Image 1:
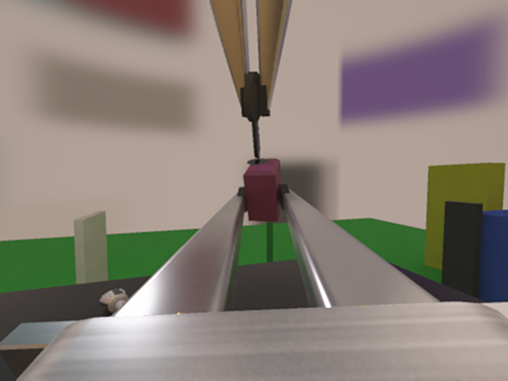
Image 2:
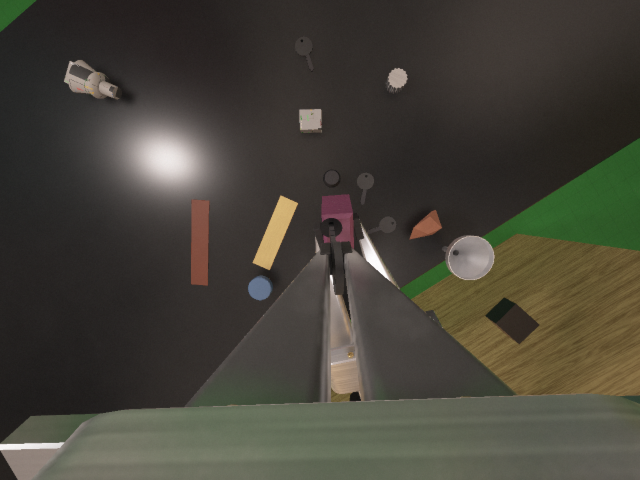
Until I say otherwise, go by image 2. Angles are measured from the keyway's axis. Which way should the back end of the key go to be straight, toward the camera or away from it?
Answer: Toward the camera, by 7.9°.
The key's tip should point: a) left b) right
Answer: b
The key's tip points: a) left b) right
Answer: a
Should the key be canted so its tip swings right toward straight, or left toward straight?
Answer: Right
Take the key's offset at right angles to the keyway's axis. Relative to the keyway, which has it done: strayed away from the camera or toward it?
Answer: toward
